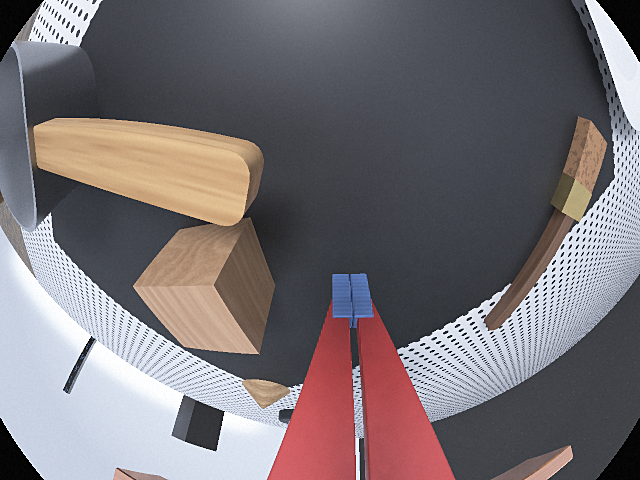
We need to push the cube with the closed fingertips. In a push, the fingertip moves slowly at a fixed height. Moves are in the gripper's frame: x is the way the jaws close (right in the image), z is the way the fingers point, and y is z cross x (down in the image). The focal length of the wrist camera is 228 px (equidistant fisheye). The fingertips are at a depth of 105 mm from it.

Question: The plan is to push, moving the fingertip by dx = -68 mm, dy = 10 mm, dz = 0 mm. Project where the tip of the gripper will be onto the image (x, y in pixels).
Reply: [219, 289]

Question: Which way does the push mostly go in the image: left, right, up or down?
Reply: left

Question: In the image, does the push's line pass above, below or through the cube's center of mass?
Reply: Through it

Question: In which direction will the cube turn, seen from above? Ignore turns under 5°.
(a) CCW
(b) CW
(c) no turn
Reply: c

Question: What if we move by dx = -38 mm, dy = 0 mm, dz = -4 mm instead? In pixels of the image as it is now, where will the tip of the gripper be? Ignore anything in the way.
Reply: [266, 284]

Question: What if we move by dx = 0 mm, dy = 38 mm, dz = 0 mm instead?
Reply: [344, 325]

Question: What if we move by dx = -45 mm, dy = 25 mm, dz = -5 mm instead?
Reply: [262, 317]
